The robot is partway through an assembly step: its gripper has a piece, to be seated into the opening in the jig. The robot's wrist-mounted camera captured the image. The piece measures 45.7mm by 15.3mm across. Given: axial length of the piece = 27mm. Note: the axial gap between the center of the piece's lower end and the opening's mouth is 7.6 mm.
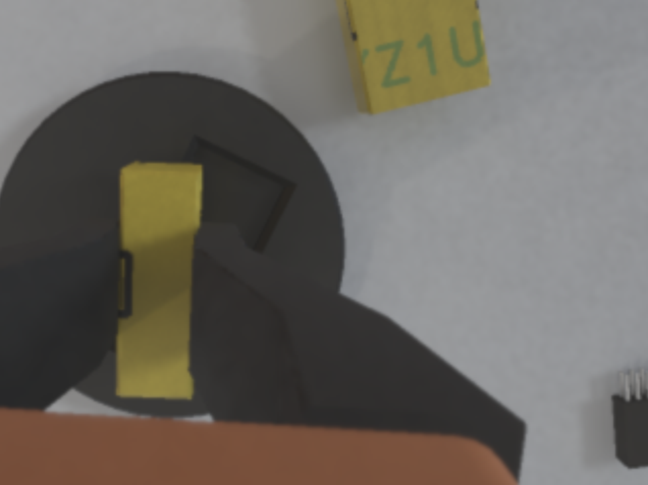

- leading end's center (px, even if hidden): (165, 262)
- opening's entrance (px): (193, 266)
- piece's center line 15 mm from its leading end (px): (161, 275)
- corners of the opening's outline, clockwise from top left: (198, 145), (286, 188), (189, 379), (106, 340)
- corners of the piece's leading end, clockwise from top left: (138, 165), (198, 168), (191, 354), (133, 351)
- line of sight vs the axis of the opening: 13°
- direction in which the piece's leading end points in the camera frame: [0.03, -0.19, 0.98]
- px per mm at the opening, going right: 4.1
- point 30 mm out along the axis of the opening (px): (184, 298)
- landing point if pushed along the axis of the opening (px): (168, 255)
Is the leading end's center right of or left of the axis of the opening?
left
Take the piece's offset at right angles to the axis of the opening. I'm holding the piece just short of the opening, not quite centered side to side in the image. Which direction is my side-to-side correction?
Rightward.
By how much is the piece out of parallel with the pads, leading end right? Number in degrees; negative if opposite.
-2
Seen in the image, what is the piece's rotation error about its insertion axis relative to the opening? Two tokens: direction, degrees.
anticlockwise 23
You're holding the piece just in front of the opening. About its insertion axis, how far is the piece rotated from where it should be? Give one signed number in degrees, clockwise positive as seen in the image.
-23°
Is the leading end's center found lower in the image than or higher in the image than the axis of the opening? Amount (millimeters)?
2.6 mm higher
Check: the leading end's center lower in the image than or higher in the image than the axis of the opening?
higher
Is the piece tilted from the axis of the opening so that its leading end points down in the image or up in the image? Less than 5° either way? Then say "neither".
neither
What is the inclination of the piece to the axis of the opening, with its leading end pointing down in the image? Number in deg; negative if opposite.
1
